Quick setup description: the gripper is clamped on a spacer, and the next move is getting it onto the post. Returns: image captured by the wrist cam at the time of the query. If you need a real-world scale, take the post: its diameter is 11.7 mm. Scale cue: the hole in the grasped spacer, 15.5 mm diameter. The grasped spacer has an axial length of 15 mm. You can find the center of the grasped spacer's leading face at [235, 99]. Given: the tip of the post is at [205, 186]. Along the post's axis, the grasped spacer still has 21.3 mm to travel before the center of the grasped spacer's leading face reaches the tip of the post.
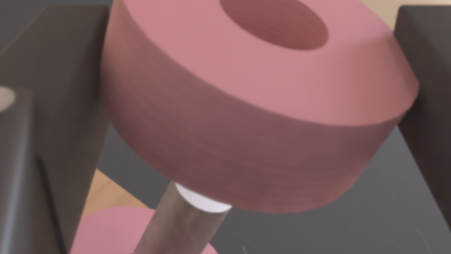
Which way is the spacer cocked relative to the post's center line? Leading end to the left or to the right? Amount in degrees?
3 deg right
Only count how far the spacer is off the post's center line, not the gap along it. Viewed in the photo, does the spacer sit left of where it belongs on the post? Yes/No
Yes
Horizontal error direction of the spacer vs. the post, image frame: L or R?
L
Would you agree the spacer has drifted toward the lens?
Yes
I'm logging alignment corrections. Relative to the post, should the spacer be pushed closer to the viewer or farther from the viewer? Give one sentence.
It should be pushed farther from the viewer.
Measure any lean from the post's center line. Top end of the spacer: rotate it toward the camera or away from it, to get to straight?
Away
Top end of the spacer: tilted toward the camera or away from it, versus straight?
Toward
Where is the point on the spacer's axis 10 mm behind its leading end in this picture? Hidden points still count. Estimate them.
[260, 45]
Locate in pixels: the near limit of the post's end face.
[194, 205]
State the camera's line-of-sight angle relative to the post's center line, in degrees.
51
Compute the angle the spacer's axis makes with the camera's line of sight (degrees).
54
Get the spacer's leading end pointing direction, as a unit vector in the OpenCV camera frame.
[-0.31, 0.75, 0.59]
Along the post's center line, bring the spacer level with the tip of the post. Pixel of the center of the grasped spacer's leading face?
[182, 195]
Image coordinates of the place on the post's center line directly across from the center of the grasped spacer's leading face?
[258, 94]
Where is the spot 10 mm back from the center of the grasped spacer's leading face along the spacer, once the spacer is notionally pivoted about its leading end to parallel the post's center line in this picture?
[266, 44]
